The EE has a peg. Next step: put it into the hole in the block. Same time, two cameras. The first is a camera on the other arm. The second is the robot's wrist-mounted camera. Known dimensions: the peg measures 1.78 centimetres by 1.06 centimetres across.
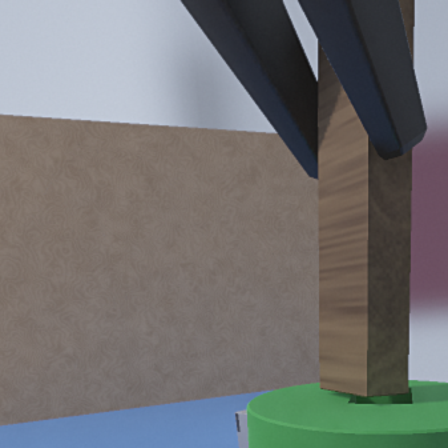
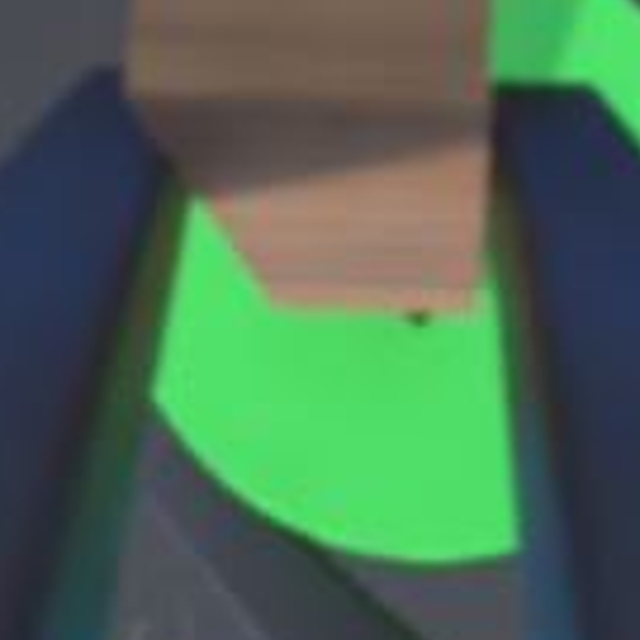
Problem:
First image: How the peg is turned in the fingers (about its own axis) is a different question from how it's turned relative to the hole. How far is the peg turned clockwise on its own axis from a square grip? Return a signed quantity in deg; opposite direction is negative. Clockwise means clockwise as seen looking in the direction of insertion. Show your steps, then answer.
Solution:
Across its leading end, its midline runs from (341, 393) to (382, 390)
Square in the fingers, that would run from (341, 393) to (382, 390)
So it's rolled about 0°
=> 0

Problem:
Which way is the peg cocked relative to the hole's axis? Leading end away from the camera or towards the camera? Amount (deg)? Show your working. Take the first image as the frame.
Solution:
If it were straight, the peg would be seen about 80° from end-on
It's seen about 83° from end-on
Its back end leans 83 - 80 = 3° away from the camera, so its leading end points towards the camera
=> towards, 3 deg

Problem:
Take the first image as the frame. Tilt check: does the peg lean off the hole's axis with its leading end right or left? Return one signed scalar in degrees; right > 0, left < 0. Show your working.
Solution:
Leading end at (362, 391)
50 mm back along its center line: (363, 143)
If it were straight, that would be at (360, 139)
The difference has a component of 2.9 px right
At about 5.05 px/mm, that's 2.9 / 5.05 = 0.6 mm
Its back end leans asin(0.6 / 50) = 1° that way, so its leading end points left
=> -1

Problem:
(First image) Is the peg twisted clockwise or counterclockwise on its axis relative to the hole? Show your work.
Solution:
Across its leading end, its midline runs from (341, 393) to (382, 390)
Matched to the hole, that would run from (337, 391) to (387, 392)
So it's rolled about 40° counterclockwise
=> counterclockwise

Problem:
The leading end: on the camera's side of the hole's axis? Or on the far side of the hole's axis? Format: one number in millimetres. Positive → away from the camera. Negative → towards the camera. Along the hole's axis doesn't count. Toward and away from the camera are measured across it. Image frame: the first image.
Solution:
-2.7

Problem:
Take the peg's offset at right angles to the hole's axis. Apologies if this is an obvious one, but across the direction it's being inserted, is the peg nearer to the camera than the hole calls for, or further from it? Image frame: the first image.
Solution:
nearer

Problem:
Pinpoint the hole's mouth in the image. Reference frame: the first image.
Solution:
(382, 394)

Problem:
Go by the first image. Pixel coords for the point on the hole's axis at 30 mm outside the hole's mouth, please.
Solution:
(382, 252)

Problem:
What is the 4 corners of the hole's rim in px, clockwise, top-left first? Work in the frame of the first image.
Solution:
(356, 387), (411, 387), (412, 404), (347, 403)

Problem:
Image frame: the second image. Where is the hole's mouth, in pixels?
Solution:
(382, 197)

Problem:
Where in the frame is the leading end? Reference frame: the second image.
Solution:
(377, 251)

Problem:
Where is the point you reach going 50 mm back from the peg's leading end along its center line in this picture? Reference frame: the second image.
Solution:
(343, 121)

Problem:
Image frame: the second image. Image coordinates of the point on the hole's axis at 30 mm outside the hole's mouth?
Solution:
(381, 137)

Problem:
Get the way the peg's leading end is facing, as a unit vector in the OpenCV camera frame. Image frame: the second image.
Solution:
[0.06, 0.32, 0.94]

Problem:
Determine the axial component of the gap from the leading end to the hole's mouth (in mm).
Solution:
1.2 mm

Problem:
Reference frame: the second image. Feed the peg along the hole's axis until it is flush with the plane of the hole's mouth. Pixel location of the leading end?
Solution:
(377, 253)

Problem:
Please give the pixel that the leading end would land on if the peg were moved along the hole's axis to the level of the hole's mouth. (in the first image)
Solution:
(362, 397)

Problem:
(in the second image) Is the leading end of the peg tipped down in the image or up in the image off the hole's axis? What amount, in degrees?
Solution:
down, 2 deg

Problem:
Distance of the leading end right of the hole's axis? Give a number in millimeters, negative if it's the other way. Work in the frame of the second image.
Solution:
-0.5
